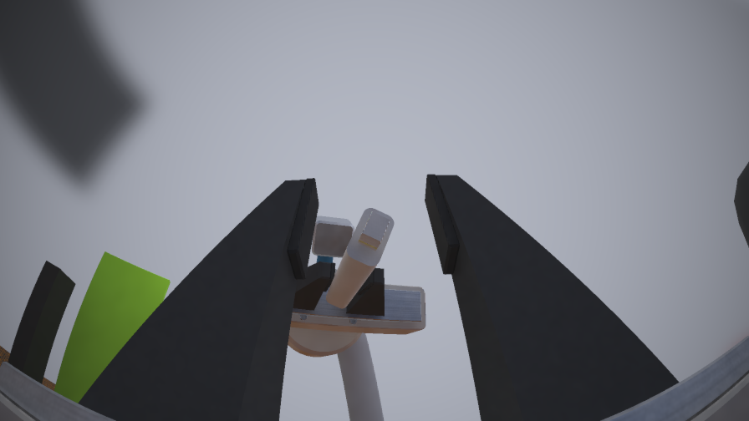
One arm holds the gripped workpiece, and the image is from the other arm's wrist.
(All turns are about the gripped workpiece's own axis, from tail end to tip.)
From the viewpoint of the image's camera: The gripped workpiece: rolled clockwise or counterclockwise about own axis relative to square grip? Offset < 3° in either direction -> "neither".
Clockwise
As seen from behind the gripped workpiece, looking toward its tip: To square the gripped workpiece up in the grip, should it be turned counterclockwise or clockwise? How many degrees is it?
Clockwise, 20.8°
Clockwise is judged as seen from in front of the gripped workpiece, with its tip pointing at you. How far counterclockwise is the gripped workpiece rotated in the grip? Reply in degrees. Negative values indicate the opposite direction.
-20.8
